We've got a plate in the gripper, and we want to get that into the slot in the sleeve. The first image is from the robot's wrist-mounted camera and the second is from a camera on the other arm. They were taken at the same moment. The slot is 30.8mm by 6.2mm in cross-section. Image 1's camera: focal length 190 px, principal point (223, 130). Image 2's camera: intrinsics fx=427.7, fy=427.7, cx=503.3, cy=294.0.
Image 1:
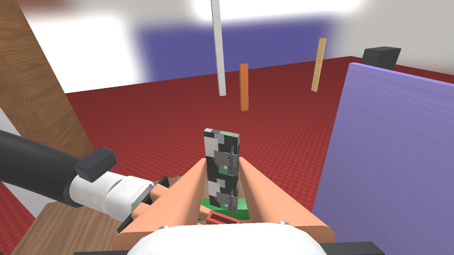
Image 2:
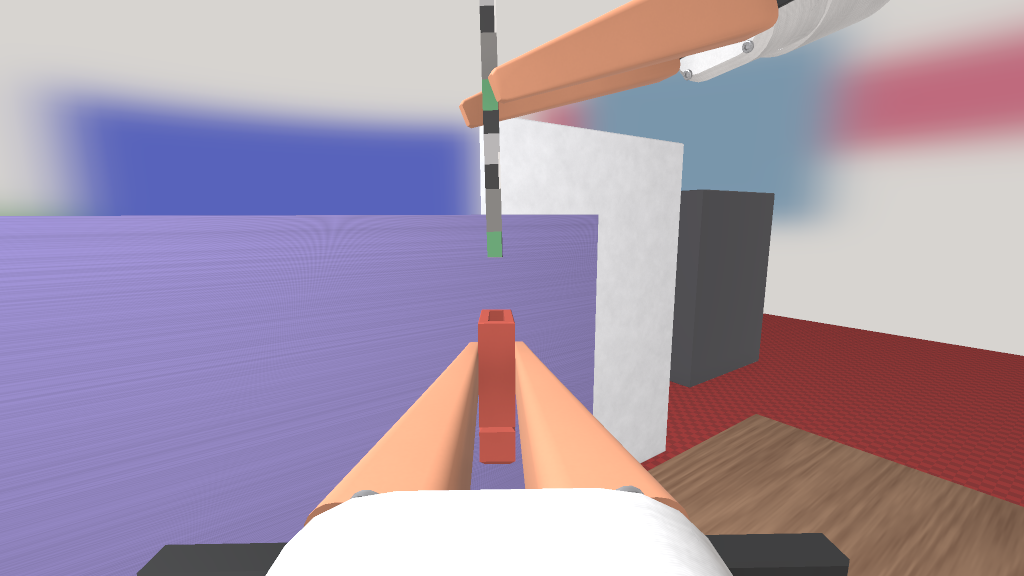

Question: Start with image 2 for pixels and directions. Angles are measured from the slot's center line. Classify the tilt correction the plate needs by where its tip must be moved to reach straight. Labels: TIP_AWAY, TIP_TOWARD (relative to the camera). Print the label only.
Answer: TIP_TOWARD
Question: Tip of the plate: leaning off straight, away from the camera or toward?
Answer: Away
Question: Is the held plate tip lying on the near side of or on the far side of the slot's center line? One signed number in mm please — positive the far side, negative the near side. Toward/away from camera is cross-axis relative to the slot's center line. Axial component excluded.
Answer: 0.1
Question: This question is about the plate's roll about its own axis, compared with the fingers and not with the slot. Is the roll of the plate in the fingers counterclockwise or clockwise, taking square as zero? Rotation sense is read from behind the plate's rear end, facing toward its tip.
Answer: Clockwise
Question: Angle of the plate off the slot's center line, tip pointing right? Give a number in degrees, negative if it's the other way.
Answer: 1
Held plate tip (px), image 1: (223, 206)
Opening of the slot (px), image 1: (223, 219)
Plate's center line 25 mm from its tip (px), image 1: (223, 190)
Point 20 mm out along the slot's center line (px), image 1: (223, 209)
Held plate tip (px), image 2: (495, 256)
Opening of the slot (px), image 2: (496, 315)
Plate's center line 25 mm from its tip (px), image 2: (493, 192)
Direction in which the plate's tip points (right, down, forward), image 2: [0.03, 0.99, 0.12]
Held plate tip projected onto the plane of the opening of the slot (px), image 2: (495, 315)
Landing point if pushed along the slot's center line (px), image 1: (223, 219)
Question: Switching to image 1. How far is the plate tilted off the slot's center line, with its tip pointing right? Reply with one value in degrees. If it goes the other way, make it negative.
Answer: 1
